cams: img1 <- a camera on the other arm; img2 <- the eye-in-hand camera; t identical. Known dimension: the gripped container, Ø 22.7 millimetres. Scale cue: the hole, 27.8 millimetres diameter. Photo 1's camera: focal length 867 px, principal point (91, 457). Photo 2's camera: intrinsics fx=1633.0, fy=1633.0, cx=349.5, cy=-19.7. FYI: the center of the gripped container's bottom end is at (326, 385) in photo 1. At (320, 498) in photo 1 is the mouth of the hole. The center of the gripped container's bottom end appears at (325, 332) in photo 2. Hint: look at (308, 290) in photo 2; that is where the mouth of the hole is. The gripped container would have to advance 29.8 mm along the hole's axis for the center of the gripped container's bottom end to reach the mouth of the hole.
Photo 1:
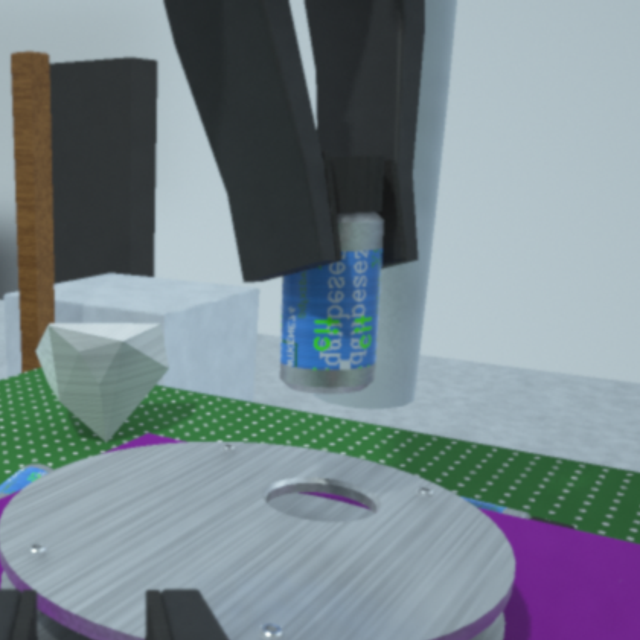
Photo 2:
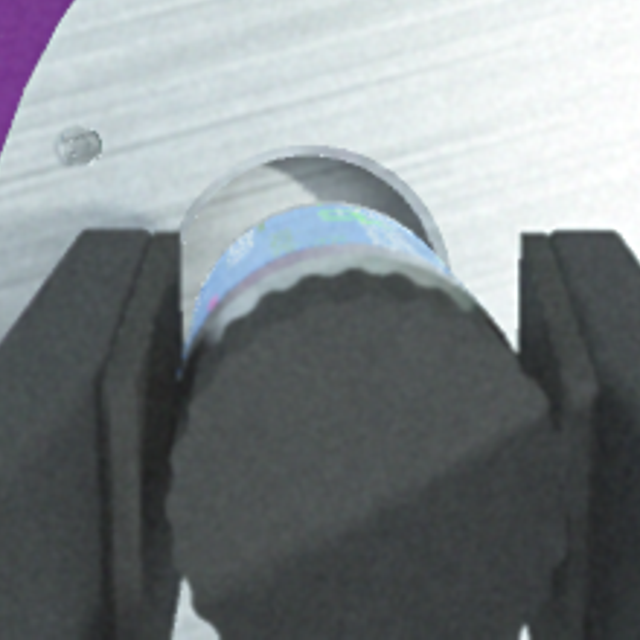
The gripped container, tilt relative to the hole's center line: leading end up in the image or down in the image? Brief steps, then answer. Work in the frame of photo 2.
Leading end at (325, 332)
50 mm back along its center line: (366, 484)
If it were straight, that would be at (378, 423)
The difference has a component of 61.1 px down in the image
At about 18.66 px/mm, that's 61.1 / 18.66 = 3.3 mm
Its tail end leans asin(3.3 / 50) = 4° that way, so its leading end points up in the image
Final answer: up

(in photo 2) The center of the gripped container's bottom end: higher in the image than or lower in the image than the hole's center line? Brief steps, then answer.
Leading end at (325, 332), hole at (308, 290)
Gap along the axis ≈ 29.8 mm
Pushed straight in, it lands at (308, 303)
Its miss has a component of 13.8 px down in the image
Scale that way ≈ 9.81 px/mm
Offset = 13.8 / 9.81 = 1.4 mm
Final answer: lower

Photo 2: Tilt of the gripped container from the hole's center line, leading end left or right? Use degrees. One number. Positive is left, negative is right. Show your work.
Leading end at (325, 332)
50 mm back along its center line: (366, 484)
If it were straight, that would be at (378, 423)
The difference has a component of 12.7 px left
At about 18.11 px/mm, that's 12.7 / 18.11 = 0.7 mm
Its tail end leans asin(0.7 / 50) = 1° that way, so its leading end points right
Final answer: -1
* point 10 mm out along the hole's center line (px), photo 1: (324, 462)
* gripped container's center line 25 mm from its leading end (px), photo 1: (330, 283)
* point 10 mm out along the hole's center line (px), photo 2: (313, 297)
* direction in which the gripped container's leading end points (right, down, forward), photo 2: [-0.06, 0.05, 1.00]
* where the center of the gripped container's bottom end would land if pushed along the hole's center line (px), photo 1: (316, 496)
